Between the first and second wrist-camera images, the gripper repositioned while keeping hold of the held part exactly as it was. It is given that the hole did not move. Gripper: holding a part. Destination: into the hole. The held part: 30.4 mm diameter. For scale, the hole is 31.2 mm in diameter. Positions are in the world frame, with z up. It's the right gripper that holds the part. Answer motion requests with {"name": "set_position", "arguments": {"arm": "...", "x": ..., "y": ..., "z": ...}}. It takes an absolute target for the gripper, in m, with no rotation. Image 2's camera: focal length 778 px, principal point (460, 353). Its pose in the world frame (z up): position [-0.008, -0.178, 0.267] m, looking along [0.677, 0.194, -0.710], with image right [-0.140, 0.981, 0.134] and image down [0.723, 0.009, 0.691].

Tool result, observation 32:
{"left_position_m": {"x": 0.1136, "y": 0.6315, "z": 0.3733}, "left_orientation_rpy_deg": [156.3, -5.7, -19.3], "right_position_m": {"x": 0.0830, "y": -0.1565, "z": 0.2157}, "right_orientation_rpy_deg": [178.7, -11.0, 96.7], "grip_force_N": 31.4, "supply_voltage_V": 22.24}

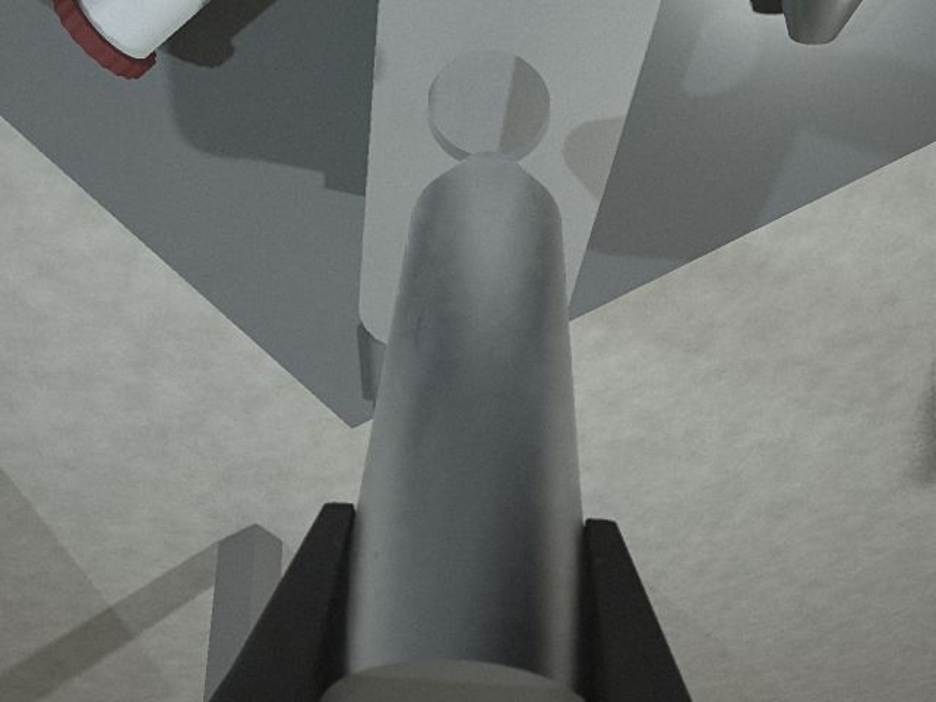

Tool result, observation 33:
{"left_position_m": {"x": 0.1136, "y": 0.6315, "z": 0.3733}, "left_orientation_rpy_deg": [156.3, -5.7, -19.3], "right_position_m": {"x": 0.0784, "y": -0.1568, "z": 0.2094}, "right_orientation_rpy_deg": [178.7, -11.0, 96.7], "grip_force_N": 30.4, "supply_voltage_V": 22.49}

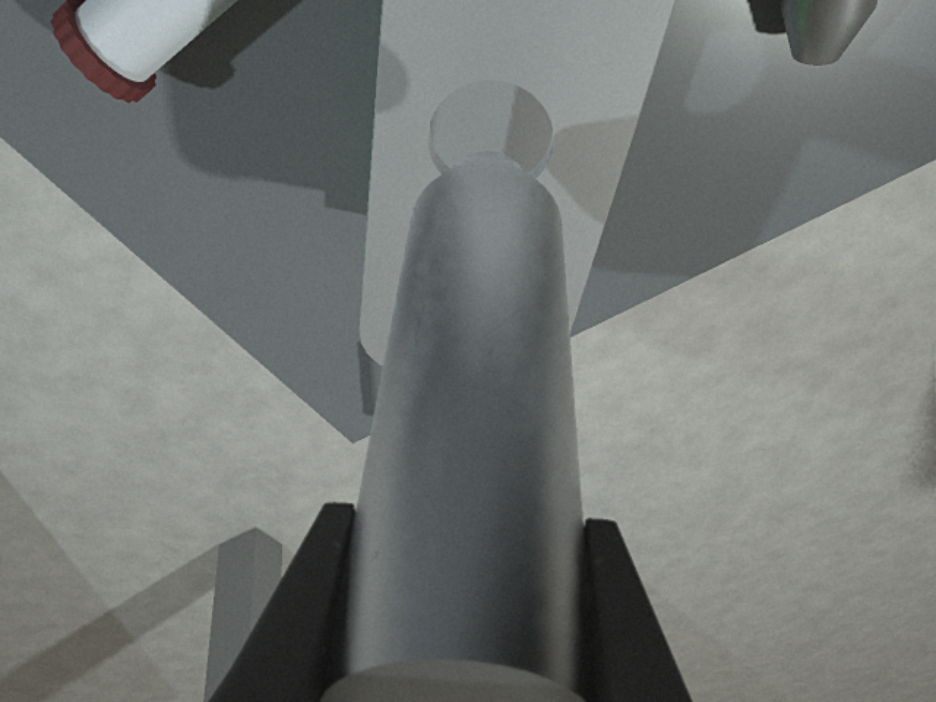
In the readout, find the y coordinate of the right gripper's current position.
-0.1568 m

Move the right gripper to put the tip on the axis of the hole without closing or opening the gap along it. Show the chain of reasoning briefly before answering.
Now at {"x": 0.0784, "y": -0.1568, "z": 0.2094}
Move by {"x": 0.0043, "y": 0.0003, "z": 0.0001}
x: 0.0784 + 0.0043 = 0.0827
y: -0.1568 + 0.0003 = -0.1565
z: 0.2094 + 0.0001 = 0.2095
So: {"name": "set_position", "arguments": {"arm": "right", "x": 0.0827, "y": -0.1565, "z": 0.2095}}
